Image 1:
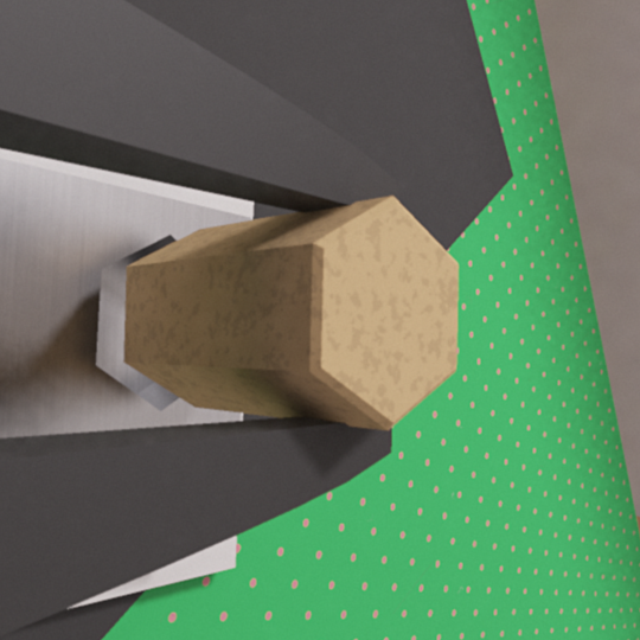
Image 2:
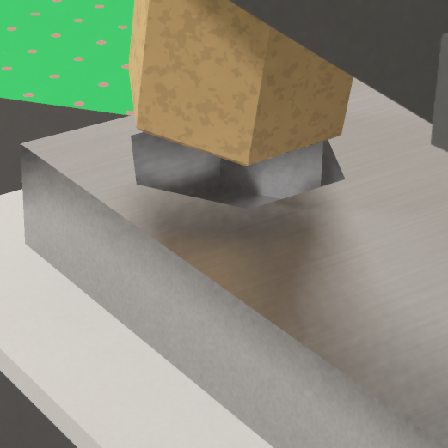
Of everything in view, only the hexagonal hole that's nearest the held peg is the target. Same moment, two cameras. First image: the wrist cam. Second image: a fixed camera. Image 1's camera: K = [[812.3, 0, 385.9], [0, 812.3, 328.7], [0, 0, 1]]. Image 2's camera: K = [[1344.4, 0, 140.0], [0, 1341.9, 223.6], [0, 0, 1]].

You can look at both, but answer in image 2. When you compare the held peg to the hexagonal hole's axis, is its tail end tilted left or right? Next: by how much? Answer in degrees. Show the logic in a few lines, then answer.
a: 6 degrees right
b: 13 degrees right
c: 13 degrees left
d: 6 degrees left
Leading end at x=231, y=106
10 mm back along its center line: x=239, y=53
If it were straight, that would be at x=233, y=49
The difference has a component of 6.1 px right
At about 6.17 px/mm, that's 6.1 / 6.17 = 1.0 mm
Its tail end leans asin(1.0 / 10) = 6° that way, so its leading end points left
So: a

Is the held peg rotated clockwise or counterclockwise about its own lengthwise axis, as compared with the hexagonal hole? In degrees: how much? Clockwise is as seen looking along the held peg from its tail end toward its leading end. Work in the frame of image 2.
Counterclockwise, 1 degree

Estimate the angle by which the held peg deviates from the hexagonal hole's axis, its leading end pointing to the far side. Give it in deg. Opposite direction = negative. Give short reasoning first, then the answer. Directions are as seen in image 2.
If it were straight, the held peg would be seen about 68° from end-on
It's seen about 60° from end-on
Its tail end leans 68 - 60 = 8° to the near side, so its leading end points to the far side
So: 8
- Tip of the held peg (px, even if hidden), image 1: x=194, y=318
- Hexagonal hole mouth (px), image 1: x=165, y=322
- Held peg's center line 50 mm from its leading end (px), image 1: x=349, y=313
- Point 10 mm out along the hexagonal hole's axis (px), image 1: x=196, y=322
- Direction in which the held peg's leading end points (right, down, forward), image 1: [-0.70, 0.00, 0.71]
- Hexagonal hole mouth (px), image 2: x=234, y=156
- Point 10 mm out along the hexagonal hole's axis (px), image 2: x=236, y=102
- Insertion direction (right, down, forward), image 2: [0.00, 0.89, 0.46]
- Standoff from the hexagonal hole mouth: 9.5 mm
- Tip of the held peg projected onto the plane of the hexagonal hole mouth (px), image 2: x=229, y=157
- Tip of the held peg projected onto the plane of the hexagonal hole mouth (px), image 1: x=165, y=317
